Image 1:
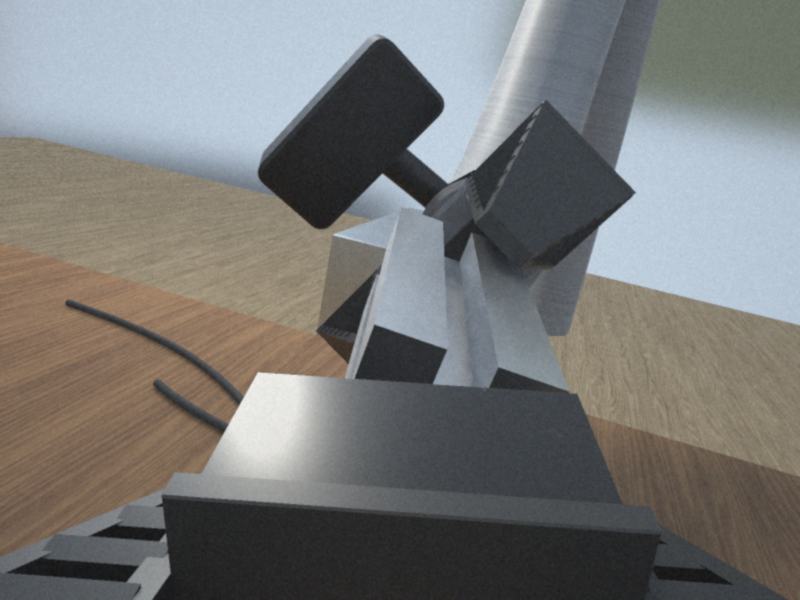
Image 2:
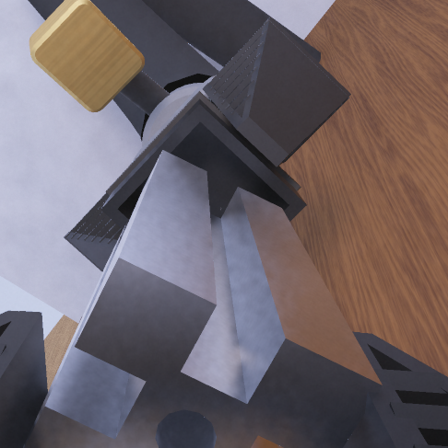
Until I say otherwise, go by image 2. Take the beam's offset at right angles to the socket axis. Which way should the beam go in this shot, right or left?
It should go right.
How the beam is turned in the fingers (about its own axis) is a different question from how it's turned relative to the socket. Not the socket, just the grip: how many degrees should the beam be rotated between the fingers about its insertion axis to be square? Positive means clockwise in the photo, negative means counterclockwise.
-23.9°
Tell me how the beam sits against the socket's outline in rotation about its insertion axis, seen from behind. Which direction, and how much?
Counterclockwise, 16.9 degrees
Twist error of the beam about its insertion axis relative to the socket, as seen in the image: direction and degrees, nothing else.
counterclockwise 16.9°
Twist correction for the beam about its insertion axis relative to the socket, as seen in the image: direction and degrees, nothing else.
clockwise 16.9°
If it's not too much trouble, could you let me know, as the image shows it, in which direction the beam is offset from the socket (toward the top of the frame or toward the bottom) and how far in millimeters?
Toward the bottom of the frame, 3 mm
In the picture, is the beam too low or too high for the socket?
It's too low in the picture.
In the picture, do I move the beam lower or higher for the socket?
Move it higher in the picture.
